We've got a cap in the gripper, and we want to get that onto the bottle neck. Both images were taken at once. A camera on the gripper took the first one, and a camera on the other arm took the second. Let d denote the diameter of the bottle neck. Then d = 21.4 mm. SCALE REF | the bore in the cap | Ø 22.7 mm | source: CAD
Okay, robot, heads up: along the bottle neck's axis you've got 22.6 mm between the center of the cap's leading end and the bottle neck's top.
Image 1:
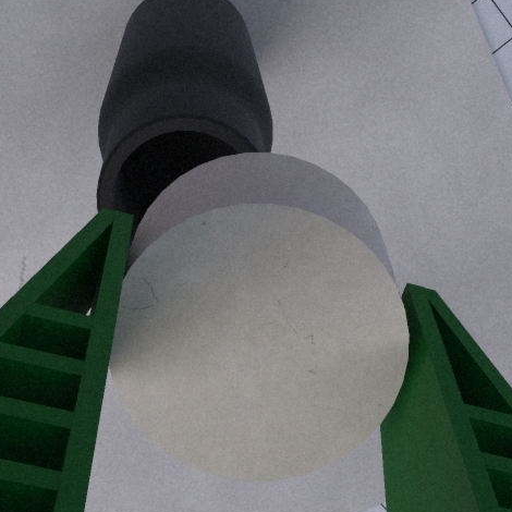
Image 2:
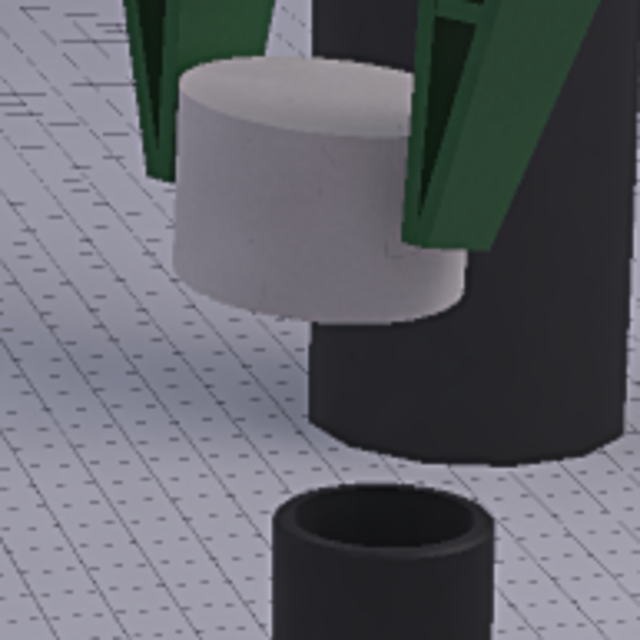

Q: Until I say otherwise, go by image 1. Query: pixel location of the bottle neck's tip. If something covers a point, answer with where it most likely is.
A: (185, 201)

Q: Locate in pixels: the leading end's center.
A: (258, 278)

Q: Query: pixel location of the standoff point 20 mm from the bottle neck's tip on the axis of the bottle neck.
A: (184, 258)

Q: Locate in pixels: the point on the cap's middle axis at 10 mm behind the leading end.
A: (258, 314)

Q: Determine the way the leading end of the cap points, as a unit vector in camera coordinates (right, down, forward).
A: [0.00, -0.33, 0.95]

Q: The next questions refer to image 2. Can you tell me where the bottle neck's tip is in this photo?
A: (385, 516)

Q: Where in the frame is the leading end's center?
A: (319, 278)

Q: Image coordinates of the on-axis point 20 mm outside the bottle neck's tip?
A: (387, 320)

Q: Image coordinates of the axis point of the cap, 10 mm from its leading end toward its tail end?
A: (325, 177)

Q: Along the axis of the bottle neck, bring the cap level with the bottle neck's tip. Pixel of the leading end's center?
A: (318, 500)

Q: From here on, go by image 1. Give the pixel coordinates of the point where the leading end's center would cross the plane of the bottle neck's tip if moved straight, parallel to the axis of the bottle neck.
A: (248, 211)

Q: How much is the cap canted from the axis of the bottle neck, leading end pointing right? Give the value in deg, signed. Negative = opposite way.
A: 3

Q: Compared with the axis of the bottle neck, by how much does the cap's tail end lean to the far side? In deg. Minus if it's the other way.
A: -1

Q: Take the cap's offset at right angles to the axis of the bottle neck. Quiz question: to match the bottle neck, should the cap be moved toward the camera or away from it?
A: Toward it

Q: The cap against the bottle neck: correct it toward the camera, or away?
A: toward the camera

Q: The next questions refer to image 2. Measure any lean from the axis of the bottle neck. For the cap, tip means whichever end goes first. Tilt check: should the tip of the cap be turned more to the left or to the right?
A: right

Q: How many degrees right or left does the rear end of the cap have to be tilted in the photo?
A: 3° left.
